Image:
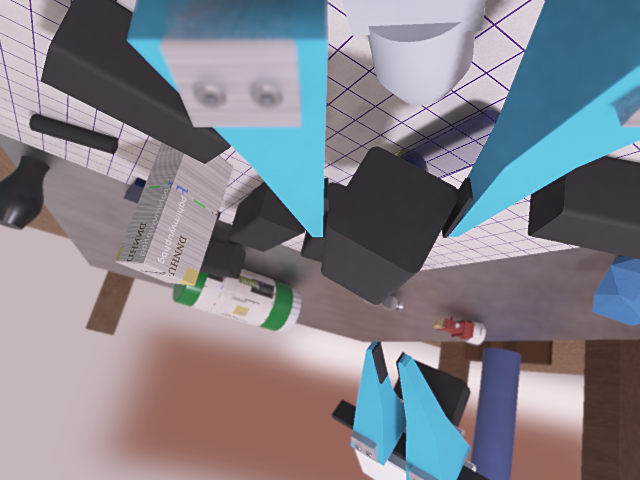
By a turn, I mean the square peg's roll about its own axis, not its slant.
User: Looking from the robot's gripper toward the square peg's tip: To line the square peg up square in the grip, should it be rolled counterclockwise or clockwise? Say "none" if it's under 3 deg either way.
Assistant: Counterclockwise

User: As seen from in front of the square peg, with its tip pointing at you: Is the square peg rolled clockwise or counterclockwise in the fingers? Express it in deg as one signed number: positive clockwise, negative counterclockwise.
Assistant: -30.2

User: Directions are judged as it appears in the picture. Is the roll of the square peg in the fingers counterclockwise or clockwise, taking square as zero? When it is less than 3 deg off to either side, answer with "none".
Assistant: Clockwise

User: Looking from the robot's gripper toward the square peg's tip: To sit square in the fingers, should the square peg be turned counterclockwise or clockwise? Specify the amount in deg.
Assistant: 30.2 deg counterclockwise
